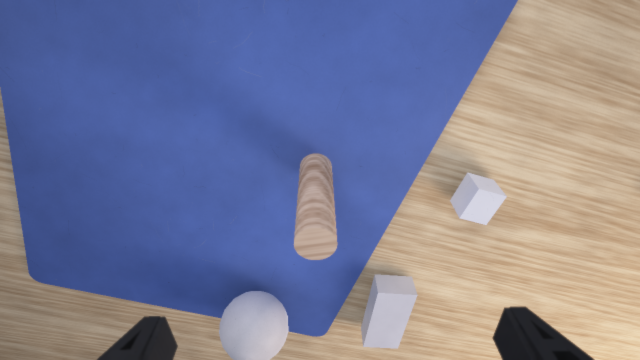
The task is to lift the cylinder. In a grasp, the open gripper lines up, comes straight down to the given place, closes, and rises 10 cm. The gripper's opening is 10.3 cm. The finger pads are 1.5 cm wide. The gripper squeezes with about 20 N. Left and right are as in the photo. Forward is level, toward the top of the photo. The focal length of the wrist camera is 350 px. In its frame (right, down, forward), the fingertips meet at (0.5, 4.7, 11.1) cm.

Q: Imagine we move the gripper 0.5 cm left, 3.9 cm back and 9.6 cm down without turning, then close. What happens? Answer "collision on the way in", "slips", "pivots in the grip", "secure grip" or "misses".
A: secure grip

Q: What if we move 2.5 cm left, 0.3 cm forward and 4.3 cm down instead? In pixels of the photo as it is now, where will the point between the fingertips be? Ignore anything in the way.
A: (271, 230)

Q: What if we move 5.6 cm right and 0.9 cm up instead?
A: (525, 351)
